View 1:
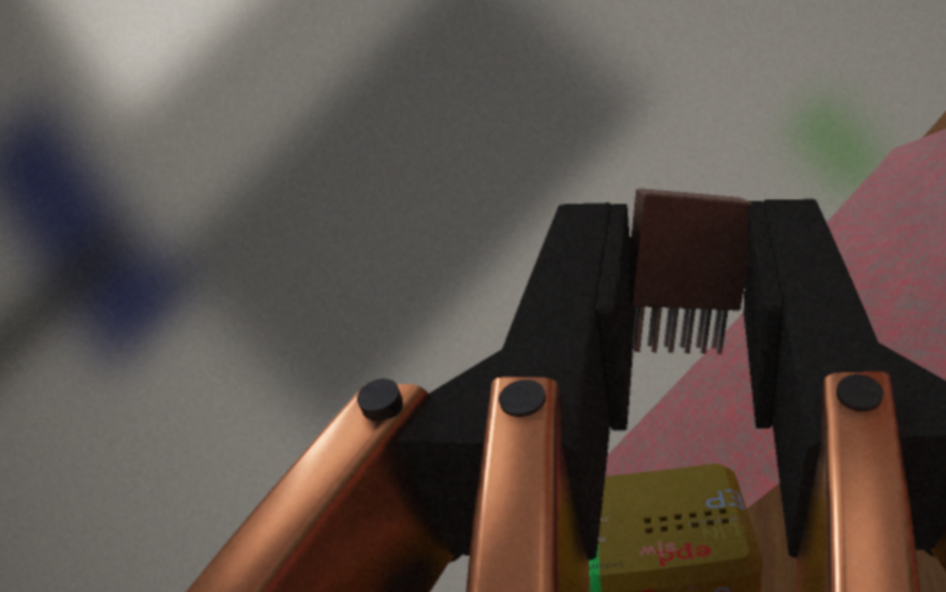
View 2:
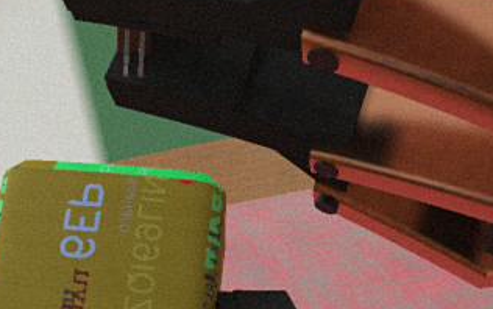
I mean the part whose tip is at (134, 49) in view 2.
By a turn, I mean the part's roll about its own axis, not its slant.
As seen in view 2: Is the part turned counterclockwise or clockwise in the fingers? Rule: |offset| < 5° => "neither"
clockwise
